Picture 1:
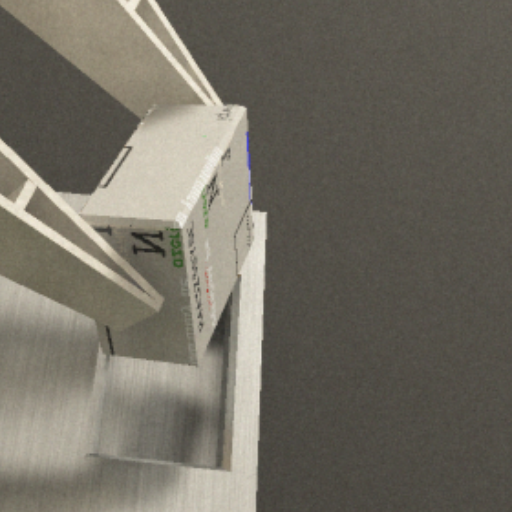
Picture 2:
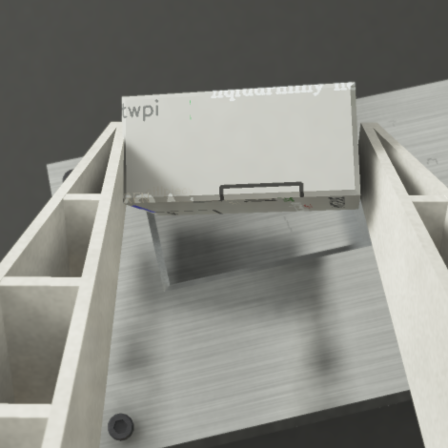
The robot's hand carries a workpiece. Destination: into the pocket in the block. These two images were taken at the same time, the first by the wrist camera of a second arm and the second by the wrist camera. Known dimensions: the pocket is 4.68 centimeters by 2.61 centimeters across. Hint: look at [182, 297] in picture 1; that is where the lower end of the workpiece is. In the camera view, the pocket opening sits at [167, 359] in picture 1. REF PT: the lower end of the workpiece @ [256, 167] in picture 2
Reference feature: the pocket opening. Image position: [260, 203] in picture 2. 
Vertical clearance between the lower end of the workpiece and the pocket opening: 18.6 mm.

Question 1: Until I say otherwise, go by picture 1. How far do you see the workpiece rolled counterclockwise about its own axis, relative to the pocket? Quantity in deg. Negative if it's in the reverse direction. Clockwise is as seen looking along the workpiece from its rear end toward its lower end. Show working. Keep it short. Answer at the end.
Across its lower end, its midline runs from [142, 293] to [224, 301]
Matched to the pocket, that would run from [140, 299] to [225, 295]
So it's rolled about 13° clockwise
So: -13
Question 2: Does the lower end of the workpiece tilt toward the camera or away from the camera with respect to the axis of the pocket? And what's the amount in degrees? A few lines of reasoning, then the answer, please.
Lower end at [182, 297]
30 mm back along its center line: [164, 157]
If it were straight, that would be at [198, 184]
The difference has a component of 29.3 px away from the camera
At about 4.28 px/mm, that's 29.3 / 4.28 = 6.8 mm
Its rear end leans asin(6.8 / 30) = 13° that way, so its lower end points toward the camera
So: toward, 13°
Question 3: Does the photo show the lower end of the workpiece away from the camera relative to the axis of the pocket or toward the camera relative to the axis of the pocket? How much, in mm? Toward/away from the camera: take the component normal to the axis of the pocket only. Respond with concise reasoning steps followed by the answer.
Picture 1: lower end at [182, 297], pocket at [167, 359]
Picture 2: lower end at [256, 167], pocket at [260, 203]
Let g be the gap along the axis, d the offset away from picture 1's camera, and s the offset to the right in picture 1
s ≈ 1.4 mm
In picture 1 it looks 12.3 mm out along the axis: 0.57 g + 0.82 d - 0.01 s = 12.3
In picture 2 it looks -2.5 mm across the axis (right is positive): -0.91 d - 0.42 s = -2.5
Solving: g = 18.6 mm, d = 2.1 mm
So: away, 2.1 mm
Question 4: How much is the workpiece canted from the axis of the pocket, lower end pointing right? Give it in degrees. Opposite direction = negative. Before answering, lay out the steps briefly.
Lower end at [182, 297]
30 mm back along its center line: [164, 157]
If it were straight, that would be at [198, 184]
The difference has a component of 37.1 px left
At about 5.96 px/mm, that's 37.1 / 5.96 = 6.2 mm
Its rear end leans asin(6.2 / 30) = 12° that way, so its lower end points right
So: 12
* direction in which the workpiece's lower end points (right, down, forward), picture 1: [0.16, 0.70, 0.69]
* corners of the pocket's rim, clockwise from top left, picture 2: [144, 171], [346, 128], [381, 235], [169, 283]
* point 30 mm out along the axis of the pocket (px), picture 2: [273, 148]
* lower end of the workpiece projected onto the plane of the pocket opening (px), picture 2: [250, 199]
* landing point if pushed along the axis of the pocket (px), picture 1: [175, 352]
